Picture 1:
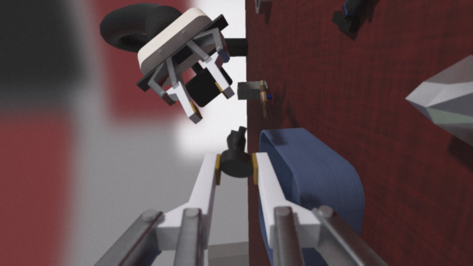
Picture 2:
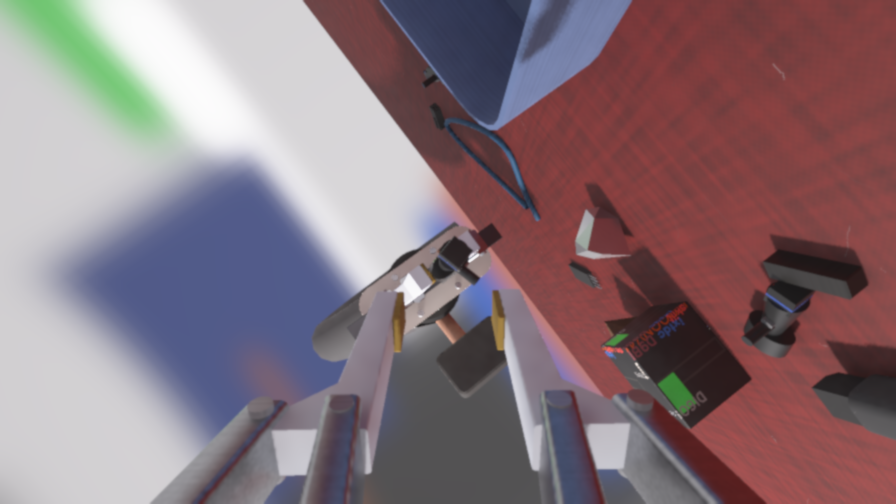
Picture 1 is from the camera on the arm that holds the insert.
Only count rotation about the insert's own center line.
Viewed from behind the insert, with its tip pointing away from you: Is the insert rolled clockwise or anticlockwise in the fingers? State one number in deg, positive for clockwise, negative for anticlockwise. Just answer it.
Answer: 15
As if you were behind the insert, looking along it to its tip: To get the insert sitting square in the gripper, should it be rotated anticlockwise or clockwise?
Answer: anticlockwise
